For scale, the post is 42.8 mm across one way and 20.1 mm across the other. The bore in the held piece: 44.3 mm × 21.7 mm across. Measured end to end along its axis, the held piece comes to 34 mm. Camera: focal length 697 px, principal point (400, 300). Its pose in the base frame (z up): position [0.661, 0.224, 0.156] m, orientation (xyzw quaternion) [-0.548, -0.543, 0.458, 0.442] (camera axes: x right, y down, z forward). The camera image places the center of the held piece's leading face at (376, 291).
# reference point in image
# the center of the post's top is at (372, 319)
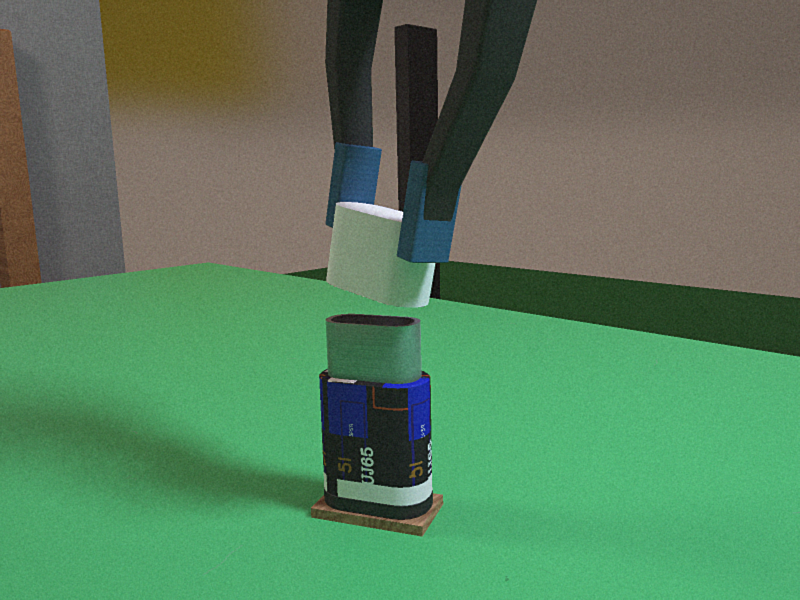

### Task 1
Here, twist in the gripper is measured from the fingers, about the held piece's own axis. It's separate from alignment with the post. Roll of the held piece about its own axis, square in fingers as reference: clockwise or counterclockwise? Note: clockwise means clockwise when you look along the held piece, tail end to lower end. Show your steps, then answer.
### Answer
Across its lower end, its midline runs from (334, 277) to (421, 307)
Square in the fingers, that would run from (348, 276) to (408, 308)
So it's rolled about 19° counterclockwise
So: counterclockwise
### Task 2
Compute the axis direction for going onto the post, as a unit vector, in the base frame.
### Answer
[0.00, 0.00, -1.00]
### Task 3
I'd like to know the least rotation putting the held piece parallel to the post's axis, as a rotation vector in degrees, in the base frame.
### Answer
[10, -4, 0]
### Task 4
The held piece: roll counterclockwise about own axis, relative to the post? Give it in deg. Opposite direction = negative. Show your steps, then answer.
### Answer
Across its lower end, its midline runs from (334, 277) to (421, 307)
Matched to the post, that would run from (326, 279) to (429, 304)
So it's rolled about 16° clockwise
So: -16
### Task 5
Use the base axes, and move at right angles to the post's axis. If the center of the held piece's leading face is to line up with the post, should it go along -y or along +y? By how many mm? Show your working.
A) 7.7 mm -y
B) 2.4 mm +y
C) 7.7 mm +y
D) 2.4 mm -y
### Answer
Move right ≈ -2.1 mm, along [-0.05, 1.00, 0.00]
Move to the far side ≈ 5.3 mm, along [-1.00, -0.05, 0.00]
y: -2.1 × 1.0 + 5.3 × -0.05 = -2.4 mm
So: D
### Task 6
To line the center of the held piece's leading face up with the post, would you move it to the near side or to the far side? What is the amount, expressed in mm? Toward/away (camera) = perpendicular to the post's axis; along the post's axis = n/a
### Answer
far side, 5.3 mm
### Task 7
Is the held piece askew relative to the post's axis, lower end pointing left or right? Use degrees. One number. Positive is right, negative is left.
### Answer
-10
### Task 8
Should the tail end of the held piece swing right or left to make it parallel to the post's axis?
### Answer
left
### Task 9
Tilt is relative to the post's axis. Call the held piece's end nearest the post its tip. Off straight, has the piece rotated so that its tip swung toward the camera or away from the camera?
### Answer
Away from the camera
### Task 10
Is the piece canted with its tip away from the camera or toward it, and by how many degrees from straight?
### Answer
Tip away from the camera, 4°
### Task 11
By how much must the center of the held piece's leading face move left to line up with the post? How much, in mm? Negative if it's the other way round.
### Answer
2.1
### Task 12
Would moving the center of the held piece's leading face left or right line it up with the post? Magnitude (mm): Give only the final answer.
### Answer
left, 2.1 mm
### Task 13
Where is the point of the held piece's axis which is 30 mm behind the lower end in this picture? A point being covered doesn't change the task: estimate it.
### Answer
(386, 222)
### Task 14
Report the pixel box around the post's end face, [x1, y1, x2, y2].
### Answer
[325, 313, 420, 326]
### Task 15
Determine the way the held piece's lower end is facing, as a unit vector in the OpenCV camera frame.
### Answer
[-0.15, 0.96, 0.25]
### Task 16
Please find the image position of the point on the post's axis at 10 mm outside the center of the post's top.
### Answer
(371, 297)
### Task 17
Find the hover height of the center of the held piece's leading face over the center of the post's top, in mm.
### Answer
13.4 mm
